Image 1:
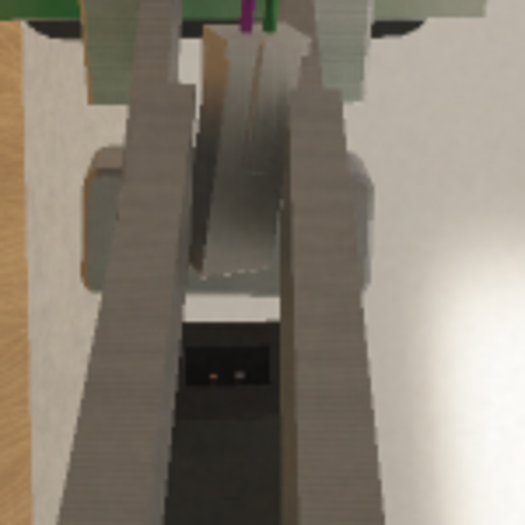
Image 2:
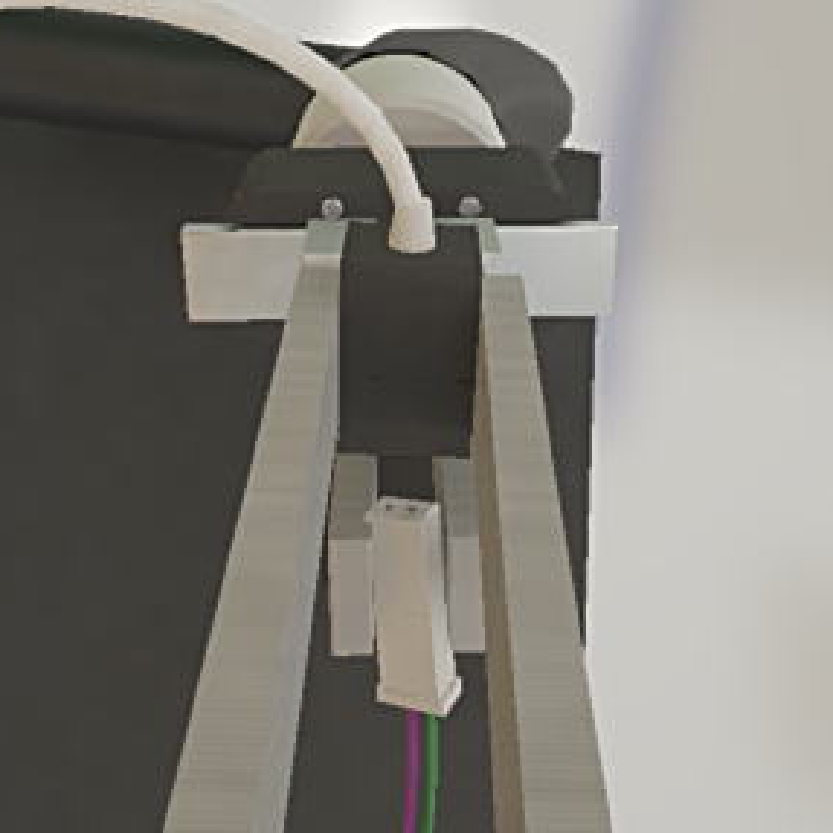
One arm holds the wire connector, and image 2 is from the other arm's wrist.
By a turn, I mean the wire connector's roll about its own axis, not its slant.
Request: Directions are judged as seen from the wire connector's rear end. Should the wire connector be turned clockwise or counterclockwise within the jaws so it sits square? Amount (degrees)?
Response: 28 deg clockwise
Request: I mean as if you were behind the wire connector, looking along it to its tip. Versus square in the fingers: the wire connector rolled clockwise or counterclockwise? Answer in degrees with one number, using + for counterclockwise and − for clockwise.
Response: +28
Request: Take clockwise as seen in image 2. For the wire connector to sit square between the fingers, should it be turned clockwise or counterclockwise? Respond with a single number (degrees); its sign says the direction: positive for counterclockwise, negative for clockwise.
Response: +28
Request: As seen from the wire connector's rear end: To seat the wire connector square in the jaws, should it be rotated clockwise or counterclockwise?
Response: clockwise
